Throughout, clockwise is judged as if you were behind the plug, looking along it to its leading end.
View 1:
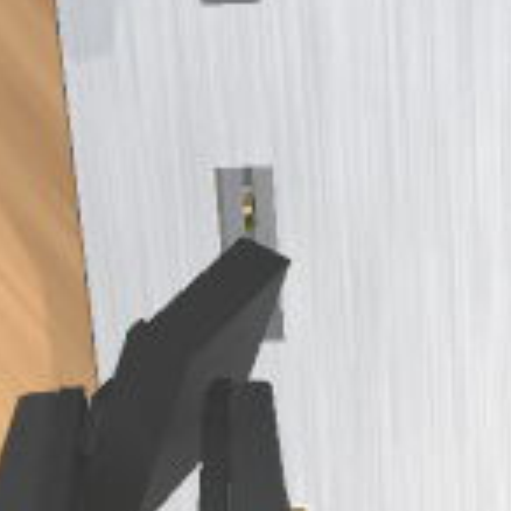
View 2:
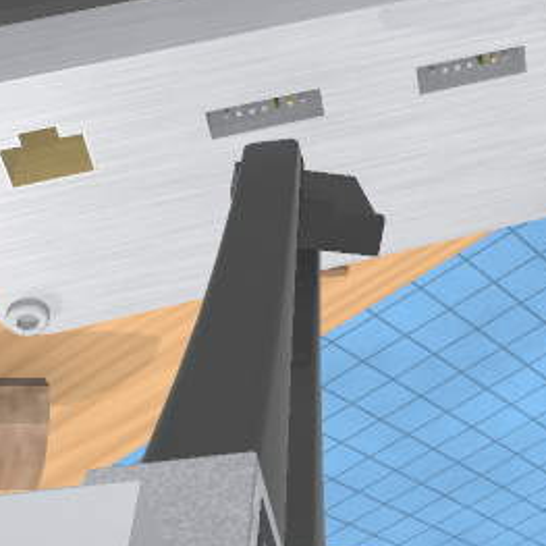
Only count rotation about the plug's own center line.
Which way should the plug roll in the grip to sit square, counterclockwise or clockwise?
Counterclockwise
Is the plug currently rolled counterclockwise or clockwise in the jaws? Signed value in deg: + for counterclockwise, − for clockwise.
-22
